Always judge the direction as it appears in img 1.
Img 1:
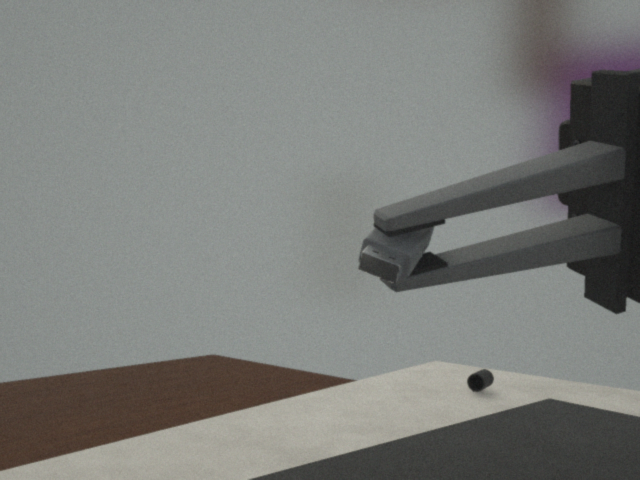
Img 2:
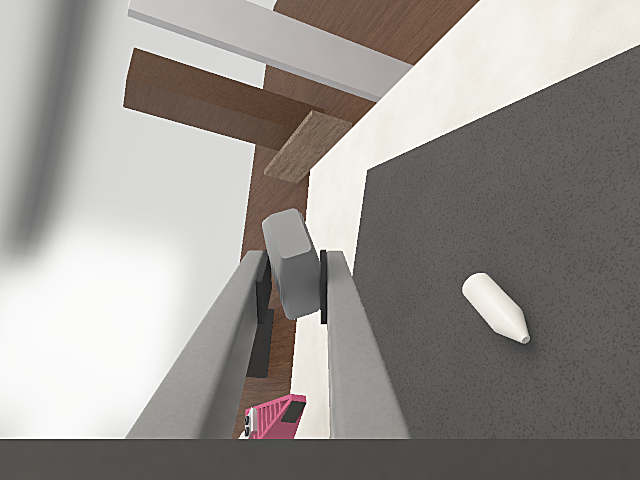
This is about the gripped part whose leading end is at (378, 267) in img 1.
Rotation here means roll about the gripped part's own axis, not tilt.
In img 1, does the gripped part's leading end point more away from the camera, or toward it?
Toward

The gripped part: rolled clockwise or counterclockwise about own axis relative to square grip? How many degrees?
19° clockwise
